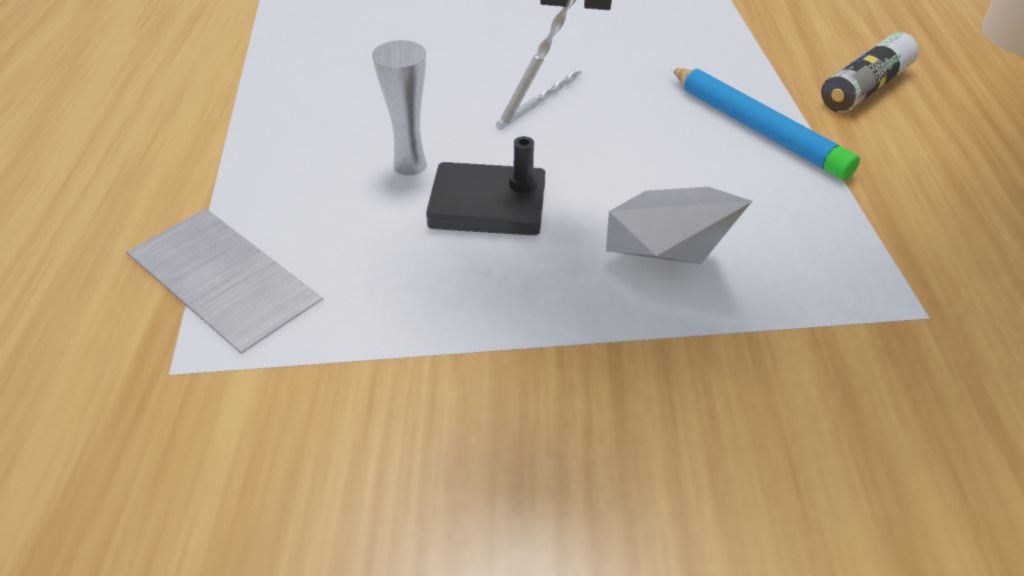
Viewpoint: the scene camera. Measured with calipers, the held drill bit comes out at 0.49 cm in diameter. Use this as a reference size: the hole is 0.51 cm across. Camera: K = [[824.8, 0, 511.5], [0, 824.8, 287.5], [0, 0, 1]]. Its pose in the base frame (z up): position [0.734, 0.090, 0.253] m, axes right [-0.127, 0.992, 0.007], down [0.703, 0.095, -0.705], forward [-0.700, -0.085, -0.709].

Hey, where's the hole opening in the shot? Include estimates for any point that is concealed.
(523, 142)
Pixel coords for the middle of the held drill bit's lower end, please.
(505, 120)
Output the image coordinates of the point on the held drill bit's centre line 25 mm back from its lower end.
(531, 71)
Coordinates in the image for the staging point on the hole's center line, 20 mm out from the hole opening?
(524, 104)
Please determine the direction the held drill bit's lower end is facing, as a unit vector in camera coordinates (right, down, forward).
[-0.46, 0.75, 0.48]
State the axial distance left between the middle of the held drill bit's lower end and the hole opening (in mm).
12.9 mm
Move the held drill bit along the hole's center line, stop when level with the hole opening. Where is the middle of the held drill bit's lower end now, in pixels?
(505, 144)
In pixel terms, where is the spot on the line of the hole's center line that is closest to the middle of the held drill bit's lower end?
(524, 118)
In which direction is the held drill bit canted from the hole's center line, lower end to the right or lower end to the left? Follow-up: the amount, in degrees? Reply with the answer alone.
left, 27°
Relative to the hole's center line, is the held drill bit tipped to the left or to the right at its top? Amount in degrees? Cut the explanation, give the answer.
right, 27°
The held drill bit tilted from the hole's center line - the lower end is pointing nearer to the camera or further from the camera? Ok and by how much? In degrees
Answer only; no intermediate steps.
nearer, 12°
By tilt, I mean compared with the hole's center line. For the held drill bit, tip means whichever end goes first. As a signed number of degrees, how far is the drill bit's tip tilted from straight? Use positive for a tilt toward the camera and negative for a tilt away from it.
+12°
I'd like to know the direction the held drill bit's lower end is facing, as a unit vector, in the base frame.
[0.24, -0.43, -0.87]
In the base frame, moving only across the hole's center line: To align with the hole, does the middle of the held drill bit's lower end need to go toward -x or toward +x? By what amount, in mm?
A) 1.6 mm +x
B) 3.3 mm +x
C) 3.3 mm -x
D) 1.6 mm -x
C
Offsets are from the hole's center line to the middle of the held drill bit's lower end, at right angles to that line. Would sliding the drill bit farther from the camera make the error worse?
No
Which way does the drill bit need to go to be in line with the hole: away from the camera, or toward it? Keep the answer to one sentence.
It needs to go away from the camera.
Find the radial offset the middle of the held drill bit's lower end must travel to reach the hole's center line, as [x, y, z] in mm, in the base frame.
[-3.3, 8.3, 0.0]
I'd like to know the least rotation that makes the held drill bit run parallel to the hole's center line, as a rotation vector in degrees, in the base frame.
[25, 15, 0]
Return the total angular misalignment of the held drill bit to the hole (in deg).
29°
